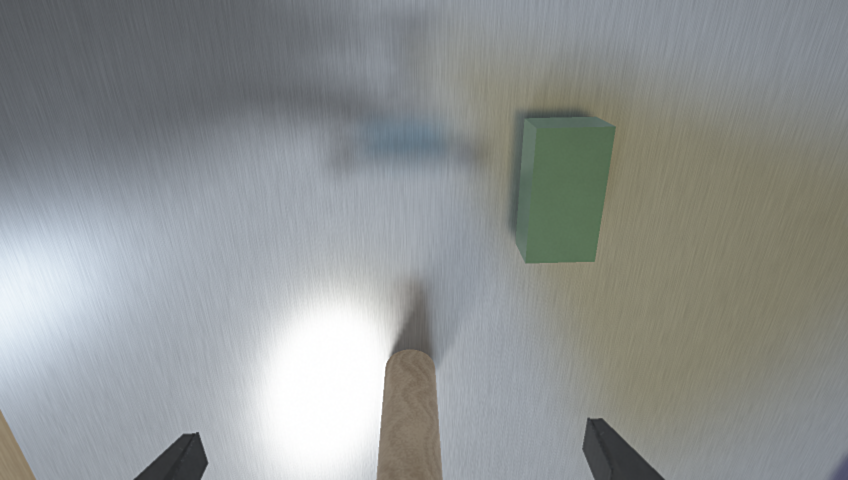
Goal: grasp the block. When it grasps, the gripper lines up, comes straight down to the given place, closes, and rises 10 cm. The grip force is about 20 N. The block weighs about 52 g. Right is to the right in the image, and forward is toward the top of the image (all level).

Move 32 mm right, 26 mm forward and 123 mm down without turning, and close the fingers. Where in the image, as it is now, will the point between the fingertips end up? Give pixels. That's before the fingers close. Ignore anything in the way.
[465, 199]

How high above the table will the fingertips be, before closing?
12 mm

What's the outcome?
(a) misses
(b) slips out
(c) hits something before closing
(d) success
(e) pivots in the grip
c
